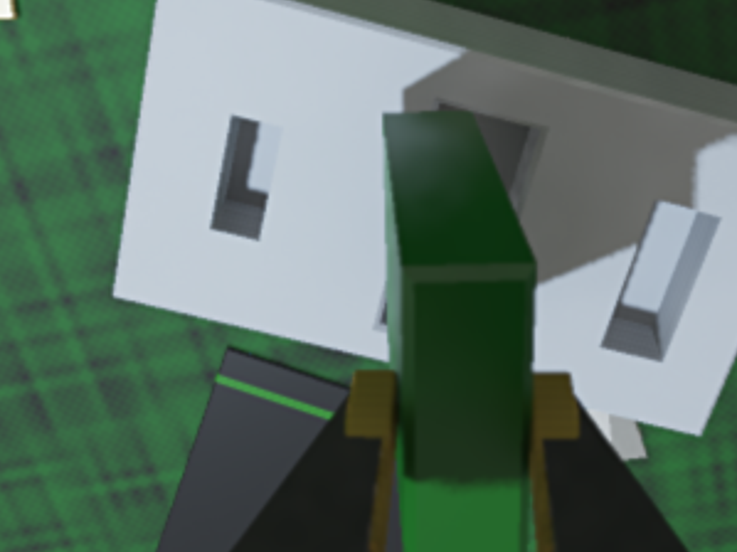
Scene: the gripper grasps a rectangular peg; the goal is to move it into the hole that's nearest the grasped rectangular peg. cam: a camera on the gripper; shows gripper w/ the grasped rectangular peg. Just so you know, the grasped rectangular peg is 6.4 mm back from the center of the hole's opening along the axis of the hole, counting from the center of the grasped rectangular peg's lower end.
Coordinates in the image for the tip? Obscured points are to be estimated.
(427, 226)
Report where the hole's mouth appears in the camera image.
(456, 233)
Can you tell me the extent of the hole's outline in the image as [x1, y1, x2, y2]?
[379, 104, 541, 348]
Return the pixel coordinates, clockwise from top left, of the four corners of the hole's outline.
(439, 104), (541, 131), (472, 348), (379, 326)
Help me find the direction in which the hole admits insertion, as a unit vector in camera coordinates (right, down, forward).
[0.00, -0.45, 0.89]
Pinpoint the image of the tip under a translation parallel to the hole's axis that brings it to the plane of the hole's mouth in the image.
(428, 211)
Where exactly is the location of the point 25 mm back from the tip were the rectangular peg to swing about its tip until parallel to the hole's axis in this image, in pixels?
(421, 299)
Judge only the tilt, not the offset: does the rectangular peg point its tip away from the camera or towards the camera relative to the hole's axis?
Away
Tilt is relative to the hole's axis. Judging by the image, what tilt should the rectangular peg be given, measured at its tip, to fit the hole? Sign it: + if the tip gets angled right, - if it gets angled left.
5°
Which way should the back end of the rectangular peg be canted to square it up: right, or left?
It should be canted left.
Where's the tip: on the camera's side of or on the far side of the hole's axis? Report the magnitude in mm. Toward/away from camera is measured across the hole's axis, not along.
3.5 mm to the camera's side
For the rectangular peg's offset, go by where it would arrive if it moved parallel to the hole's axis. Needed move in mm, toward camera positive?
-3.5 mm
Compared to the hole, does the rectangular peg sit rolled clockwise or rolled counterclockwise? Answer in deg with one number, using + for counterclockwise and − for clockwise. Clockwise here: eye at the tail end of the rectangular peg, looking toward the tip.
15
